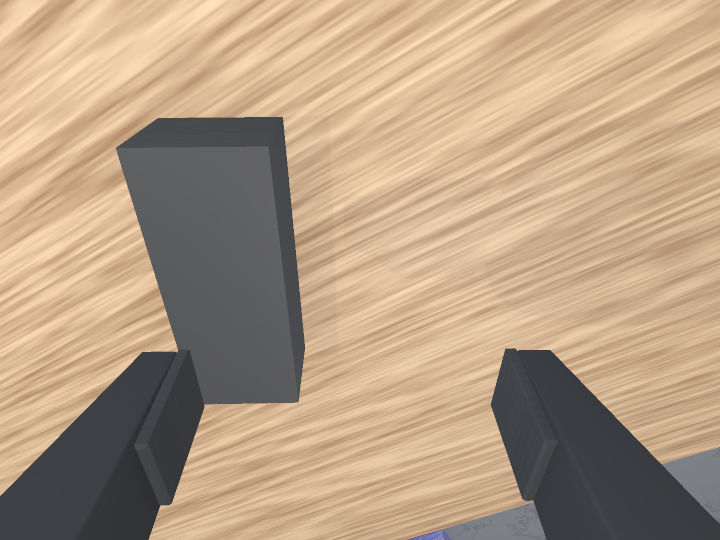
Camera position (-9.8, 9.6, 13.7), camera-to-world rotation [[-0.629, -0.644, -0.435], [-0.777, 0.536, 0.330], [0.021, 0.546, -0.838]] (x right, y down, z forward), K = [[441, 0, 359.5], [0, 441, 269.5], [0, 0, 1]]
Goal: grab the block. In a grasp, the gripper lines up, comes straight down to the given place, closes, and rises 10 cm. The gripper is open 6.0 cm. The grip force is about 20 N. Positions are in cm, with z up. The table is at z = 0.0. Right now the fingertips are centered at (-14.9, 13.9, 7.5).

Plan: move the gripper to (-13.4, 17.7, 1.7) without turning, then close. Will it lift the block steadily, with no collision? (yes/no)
yes

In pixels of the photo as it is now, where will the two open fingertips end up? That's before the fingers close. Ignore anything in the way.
(135, 274) and (321, 274)

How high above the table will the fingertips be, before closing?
1.7 cm

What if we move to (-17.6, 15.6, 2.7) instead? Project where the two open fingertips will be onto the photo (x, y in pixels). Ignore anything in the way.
(271, 337) and (452, 336)

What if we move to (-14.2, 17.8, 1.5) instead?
(157, 287) and (336, 286)

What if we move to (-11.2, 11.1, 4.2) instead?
(191, 100) and (482, 103)

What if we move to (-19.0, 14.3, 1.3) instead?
(330, 316) and (495, 315)

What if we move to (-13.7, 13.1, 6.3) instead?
(194, 287) and (485, 287)

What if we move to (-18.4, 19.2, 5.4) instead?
(194, 466) and (386, 464)

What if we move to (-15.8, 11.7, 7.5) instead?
(310, 351) and (618, 350)
